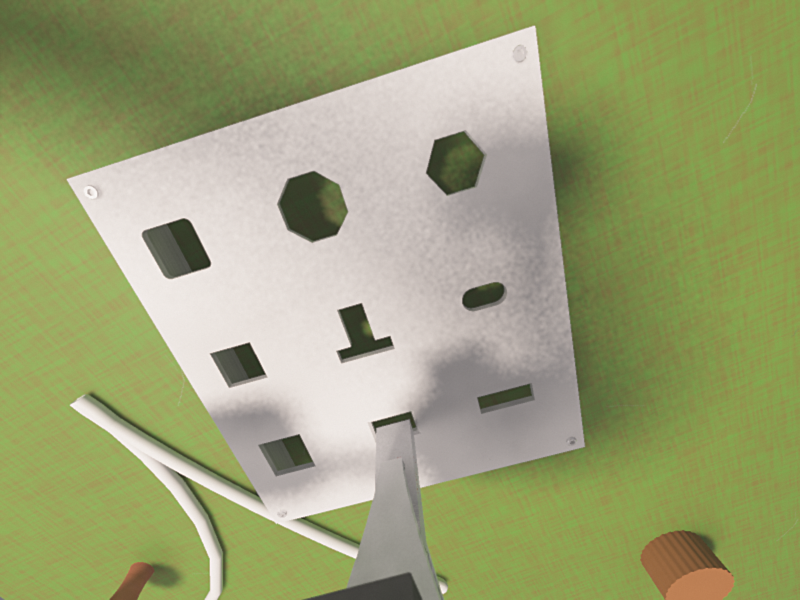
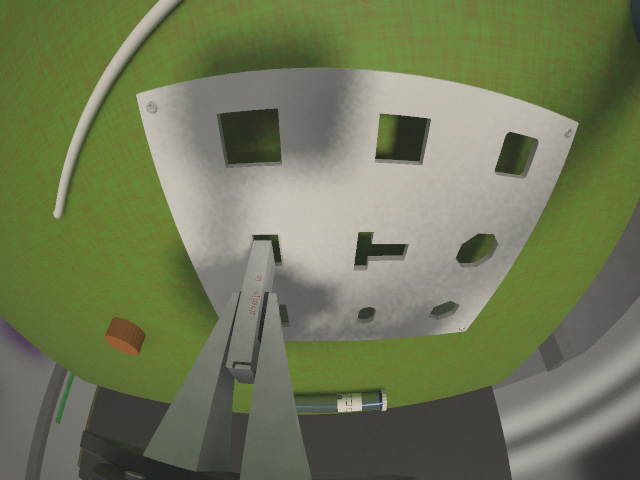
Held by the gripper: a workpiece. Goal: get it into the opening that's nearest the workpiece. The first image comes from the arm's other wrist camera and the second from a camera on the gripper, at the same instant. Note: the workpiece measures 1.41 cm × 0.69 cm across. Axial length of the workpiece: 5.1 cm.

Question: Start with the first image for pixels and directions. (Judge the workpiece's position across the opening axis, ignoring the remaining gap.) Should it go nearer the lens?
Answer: Yes
